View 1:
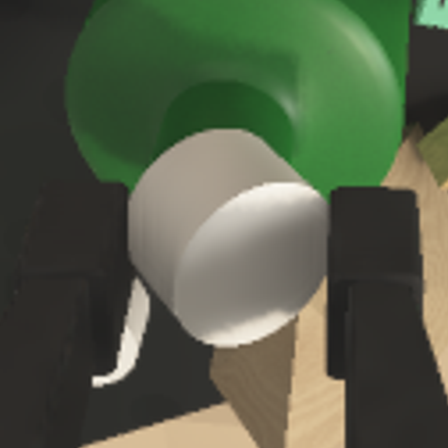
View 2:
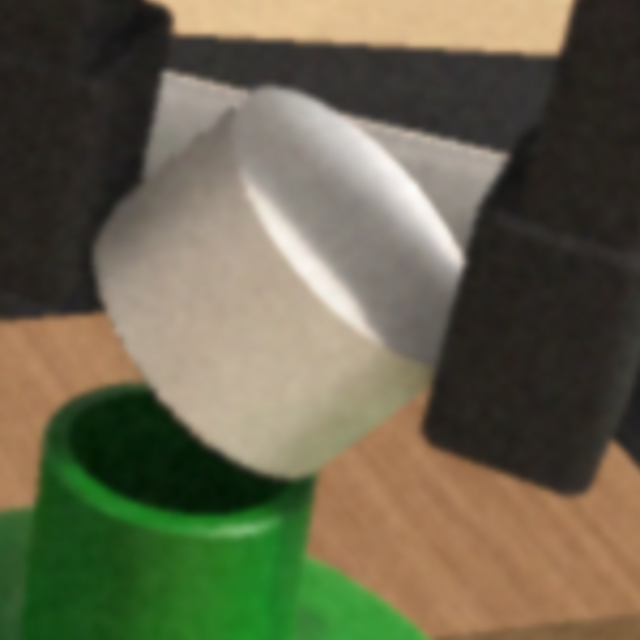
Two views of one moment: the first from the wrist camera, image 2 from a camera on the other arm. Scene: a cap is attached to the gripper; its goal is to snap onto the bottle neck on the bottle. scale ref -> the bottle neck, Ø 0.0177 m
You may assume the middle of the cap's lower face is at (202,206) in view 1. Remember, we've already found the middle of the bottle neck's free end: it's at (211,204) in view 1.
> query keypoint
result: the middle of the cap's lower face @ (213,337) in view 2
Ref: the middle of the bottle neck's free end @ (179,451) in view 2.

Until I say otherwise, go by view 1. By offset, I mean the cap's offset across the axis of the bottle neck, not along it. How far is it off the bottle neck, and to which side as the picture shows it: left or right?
1 mm to the left
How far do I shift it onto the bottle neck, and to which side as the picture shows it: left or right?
1 mm to the right
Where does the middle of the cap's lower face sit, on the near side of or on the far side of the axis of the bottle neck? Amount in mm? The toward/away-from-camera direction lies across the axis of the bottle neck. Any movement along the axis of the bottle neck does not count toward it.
4 mm to the near side
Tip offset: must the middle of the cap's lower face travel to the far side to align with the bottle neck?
yes
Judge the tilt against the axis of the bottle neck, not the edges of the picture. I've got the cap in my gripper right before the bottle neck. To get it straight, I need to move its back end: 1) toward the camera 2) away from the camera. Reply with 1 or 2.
2
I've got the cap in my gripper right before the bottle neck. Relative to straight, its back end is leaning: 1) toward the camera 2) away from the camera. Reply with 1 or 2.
1
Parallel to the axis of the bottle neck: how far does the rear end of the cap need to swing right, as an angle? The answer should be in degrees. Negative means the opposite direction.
-35
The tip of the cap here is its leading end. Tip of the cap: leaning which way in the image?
Left
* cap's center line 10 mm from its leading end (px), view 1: (244,250)
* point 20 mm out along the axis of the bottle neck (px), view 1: (183,315)
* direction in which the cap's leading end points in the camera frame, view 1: [-0.55, -0.40, 0.73]
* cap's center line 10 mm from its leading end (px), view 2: (321,251)
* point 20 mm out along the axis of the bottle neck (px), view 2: (217,175)
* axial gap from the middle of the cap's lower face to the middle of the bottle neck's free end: 6 mm
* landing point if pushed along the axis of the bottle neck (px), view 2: (202,419)
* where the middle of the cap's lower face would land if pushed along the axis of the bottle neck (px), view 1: (210,174)
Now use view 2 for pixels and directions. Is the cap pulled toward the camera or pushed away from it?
pushed
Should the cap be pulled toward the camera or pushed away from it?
pulled
